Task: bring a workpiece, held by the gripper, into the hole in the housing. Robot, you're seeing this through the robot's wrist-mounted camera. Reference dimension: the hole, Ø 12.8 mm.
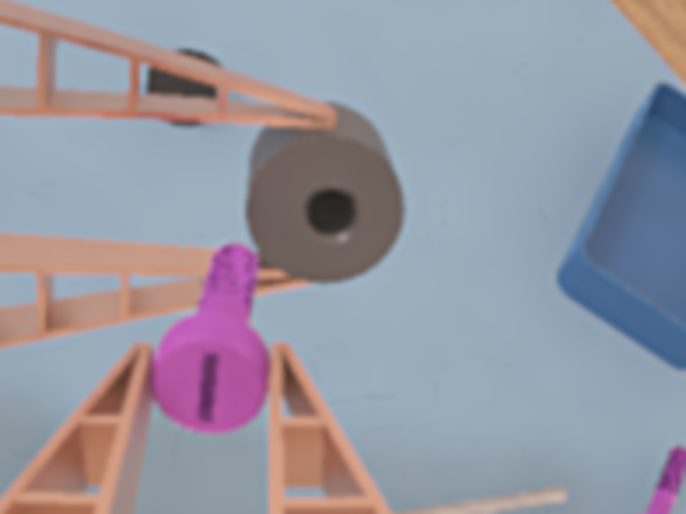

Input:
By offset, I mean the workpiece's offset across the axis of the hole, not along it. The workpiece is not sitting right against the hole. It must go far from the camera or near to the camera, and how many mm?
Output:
Near to the camera, by 7 mm.
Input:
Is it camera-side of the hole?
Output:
No.
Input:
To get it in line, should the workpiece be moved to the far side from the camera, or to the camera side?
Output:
To the camera side, 7 mm.
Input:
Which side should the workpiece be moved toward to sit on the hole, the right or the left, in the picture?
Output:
right
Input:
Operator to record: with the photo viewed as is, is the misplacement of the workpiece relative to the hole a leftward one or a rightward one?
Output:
Leftward
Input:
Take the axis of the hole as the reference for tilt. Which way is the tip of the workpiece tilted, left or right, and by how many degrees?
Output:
Right, 3 degrees
